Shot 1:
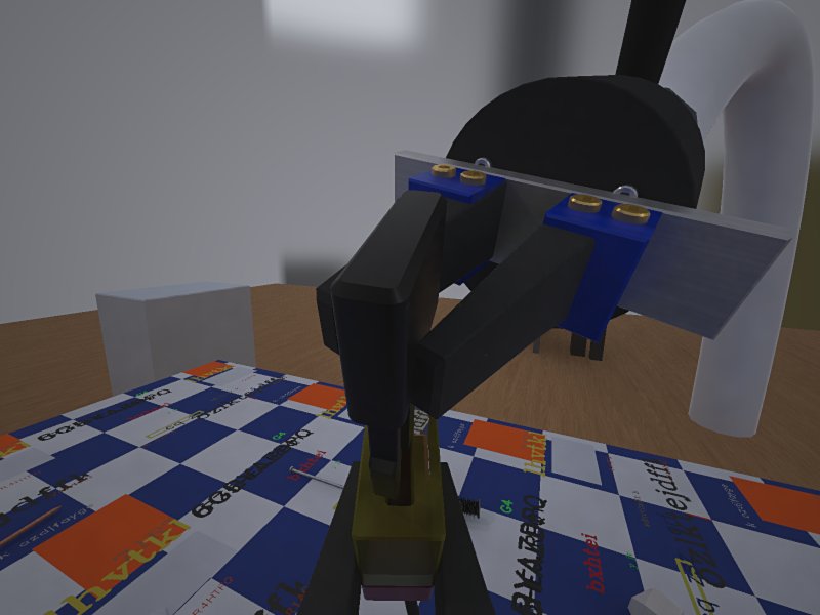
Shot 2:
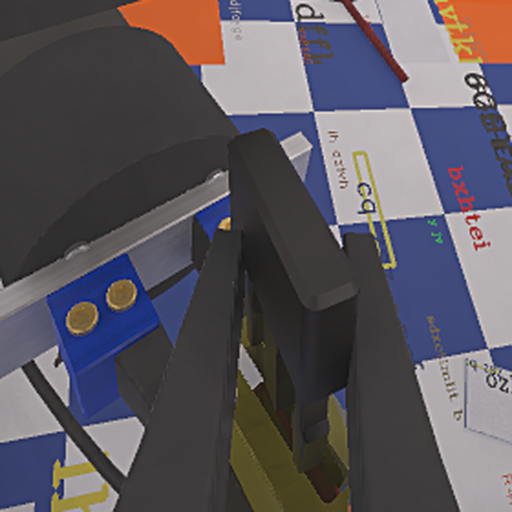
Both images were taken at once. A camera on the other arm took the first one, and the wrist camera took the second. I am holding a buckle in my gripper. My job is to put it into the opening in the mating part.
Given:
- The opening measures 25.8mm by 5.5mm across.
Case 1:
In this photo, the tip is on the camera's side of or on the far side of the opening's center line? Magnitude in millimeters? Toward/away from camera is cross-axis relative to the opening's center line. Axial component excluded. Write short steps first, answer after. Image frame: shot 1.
Shot 1: tip at (400, 439), opening at (401, 439)
Shot 2: tip at (282, 392), opening at (288, 413)
Let g be the gap along the axis, d the offset away from shot 1's camera, and s the offset to the right in shot 1
s ≈ -0.1 mm
In shot 1 it looks -0.1 mm out along the axis: 0.53 g + 0.85 d = -0.1
In shot 2 it looks 2.7 mm out along the axis: 0.43 g - 0.71 d - 0.56 s = 2.7
Solving: g = 2.9 mm, d = -1.9 mm
So: Camera's side, 1.9 mm

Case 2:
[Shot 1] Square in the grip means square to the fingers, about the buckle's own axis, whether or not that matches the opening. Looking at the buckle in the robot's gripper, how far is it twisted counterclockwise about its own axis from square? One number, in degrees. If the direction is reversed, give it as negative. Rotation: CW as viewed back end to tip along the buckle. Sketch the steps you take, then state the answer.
Across its tip, its midline runs from (389, 437) to (411, 441)
Square in the fingers, that would run from (392, 433) to (408, 445)
So it's rolled about 25° counterclockwise
So: 25

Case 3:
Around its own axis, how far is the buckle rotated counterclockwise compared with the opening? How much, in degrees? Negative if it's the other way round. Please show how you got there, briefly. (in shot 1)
Across its tip, its midline runs from (389, 437) to (411, 441)
Matched to the opening, that would run from (389, 439) to (411, 439)
So it's rolled about 13° clockwise
So: -13

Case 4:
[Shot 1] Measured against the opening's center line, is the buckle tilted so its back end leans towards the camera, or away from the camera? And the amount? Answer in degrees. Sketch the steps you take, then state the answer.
Tip at (400, 439)
30 mm back along its center line: (401, 321)
If it were straight, that would be at (402, 321)
The difference has a component of 0.0 px towards the camera
At about 4.41 px/mm, that's 0.0 / 4.41 = 0.0 mm
Its back end leans asin(0.0 / 30) = 0° that way
So: 0 degrees

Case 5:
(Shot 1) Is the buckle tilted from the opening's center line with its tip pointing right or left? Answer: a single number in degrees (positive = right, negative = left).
0
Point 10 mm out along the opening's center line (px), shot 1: (401, 409)
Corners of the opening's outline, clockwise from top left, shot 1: (390, 389), (413, 389), (415, 506), (383, 505)
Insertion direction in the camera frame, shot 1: [-0.03, 0.80, 0.60]
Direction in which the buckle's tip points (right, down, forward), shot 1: [-0.02, 0.80, 0.60]
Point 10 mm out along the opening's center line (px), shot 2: (289, 379)
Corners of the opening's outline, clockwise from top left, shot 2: (232, 357), (258, 338), (354, 479), (326, 507)
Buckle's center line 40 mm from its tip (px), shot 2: (285, 223)
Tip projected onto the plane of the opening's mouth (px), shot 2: (282, 402)
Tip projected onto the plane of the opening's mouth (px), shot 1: (400, 447)
